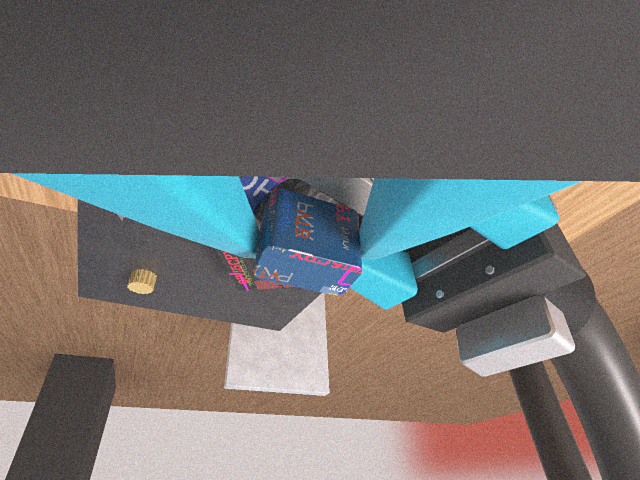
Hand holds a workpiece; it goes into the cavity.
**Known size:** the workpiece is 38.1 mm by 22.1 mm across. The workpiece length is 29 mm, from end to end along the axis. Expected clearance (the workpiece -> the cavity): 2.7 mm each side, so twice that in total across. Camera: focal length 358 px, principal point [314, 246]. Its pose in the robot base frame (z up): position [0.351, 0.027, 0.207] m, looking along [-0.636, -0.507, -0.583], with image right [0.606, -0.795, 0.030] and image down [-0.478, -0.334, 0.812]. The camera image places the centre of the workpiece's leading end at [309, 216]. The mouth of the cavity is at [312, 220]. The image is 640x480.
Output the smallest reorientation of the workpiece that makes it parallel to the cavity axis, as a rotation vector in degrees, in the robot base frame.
[0, 0, 0]
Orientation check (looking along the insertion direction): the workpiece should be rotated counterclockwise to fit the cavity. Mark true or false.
False
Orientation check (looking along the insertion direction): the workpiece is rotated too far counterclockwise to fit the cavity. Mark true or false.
True
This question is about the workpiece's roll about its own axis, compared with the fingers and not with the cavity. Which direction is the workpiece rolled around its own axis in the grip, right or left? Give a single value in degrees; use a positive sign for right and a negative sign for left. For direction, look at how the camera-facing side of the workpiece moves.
20.9
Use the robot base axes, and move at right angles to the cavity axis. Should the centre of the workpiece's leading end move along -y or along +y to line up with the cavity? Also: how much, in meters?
0.0027 m -y
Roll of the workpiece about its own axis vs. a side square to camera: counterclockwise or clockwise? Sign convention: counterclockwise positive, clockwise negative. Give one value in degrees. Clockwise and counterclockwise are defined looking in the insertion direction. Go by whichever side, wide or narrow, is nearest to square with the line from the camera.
-18.8
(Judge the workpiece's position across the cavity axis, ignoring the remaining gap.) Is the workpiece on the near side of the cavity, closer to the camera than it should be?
Yes
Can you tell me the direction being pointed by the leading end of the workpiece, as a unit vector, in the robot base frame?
[-0.01, -0.07, -1.00]
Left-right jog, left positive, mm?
-1.4 mm
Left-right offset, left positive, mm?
1.4 mm
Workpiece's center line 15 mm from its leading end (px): [308, 243]
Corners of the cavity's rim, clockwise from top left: [288, 177], [371, 224], [331, 254], [253, 215]
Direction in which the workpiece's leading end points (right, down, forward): [0.02, -0.79, 0.62]
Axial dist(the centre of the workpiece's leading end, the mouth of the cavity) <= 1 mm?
Yes
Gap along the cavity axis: 0.0002 m
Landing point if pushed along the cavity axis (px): [309, 215]
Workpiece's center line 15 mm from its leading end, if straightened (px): [308, 243]
